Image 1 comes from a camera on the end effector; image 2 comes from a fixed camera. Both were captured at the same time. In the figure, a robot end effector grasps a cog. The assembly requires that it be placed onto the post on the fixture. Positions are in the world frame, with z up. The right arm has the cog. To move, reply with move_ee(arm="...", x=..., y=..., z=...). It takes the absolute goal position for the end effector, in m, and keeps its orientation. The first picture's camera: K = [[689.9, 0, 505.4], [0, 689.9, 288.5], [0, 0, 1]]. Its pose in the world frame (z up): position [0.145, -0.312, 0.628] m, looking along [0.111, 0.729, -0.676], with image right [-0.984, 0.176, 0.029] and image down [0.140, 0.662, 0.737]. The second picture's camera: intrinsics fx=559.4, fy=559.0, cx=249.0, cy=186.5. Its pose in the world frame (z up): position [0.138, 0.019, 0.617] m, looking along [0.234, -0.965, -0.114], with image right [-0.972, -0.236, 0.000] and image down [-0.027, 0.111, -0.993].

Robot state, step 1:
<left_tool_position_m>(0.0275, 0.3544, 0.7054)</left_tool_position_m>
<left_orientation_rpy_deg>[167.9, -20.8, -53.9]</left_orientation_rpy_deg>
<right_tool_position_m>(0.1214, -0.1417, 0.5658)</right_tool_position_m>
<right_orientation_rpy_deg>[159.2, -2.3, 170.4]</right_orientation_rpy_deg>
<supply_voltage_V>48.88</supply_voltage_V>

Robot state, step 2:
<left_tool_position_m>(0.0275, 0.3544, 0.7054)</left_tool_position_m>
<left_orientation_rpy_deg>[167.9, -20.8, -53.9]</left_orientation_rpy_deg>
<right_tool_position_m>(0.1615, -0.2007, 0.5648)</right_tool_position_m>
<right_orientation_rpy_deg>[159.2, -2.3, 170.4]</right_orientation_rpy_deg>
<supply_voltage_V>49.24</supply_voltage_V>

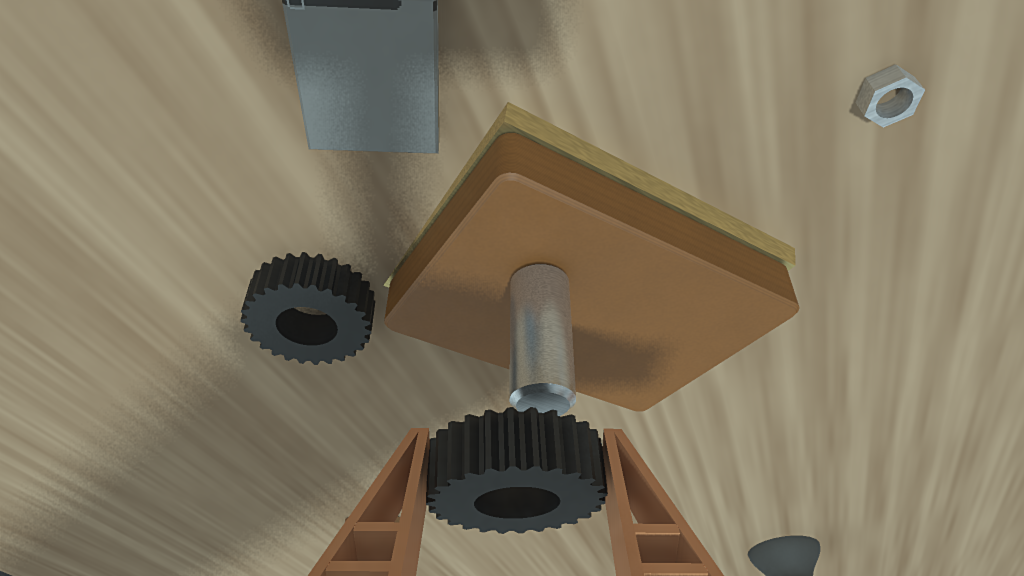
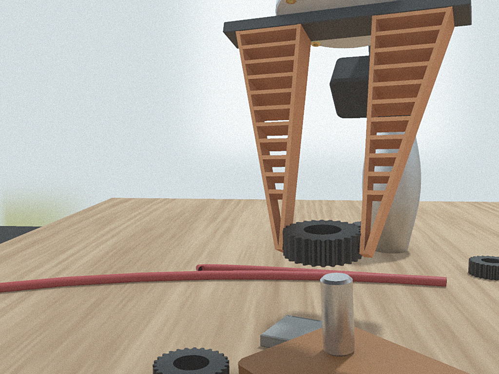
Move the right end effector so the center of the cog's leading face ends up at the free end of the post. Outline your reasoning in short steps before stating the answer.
Now at (0.1615, -0.2007, 0.5648)
Move by (-0.0056, 0.0007, -0.0087)
x: 0.1615 - 0.0056 = 0.1559
y: -0.2007 + 0.0007 = -0.2000
z: 0.5648 - 0.0087 = 0.5561
Answer: move_ee(arm="right", x=0.1559, y=-0.2000, z=0.5561)

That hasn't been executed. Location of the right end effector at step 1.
(0.1214, -0.1417, 0.5658)
